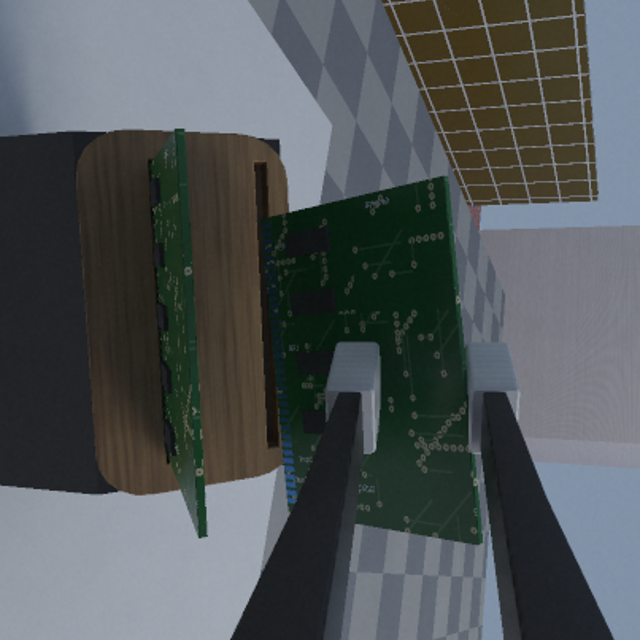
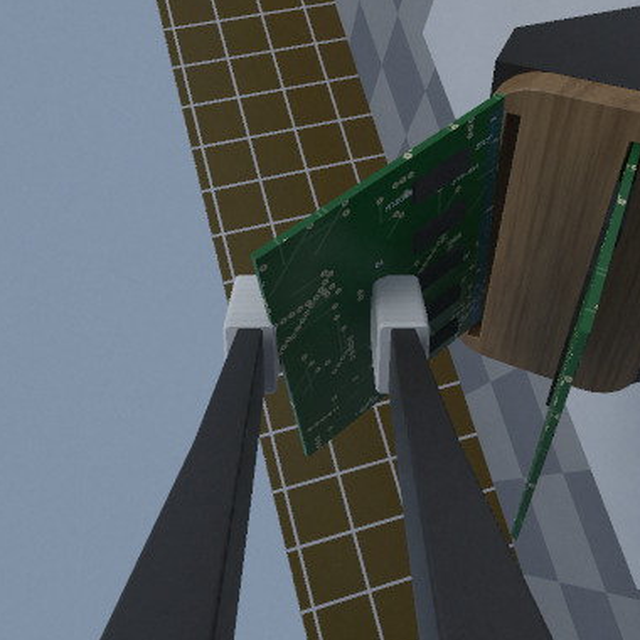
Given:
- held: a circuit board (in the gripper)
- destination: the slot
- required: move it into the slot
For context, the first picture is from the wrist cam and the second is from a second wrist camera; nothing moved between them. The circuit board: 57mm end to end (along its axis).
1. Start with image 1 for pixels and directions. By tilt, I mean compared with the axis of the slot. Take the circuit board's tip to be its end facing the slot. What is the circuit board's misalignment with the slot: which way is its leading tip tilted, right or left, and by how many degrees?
Left, 26 degrees
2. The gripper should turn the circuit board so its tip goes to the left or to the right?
So the tip goes to the right.
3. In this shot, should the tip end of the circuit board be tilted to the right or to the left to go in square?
It should be tilted to the right.
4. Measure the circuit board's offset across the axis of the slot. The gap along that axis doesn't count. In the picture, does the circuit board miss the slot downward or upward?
It misses downward in the picture.
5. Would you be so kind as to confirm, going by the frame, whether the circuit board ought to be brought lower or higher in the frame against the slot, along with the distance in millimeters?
Higher, 14 mm
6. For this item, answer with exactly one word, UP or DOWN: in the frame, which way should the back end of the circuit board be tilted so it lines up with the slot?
DOWN
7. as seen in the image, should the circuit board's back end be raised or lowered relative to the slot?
it should be lowered.
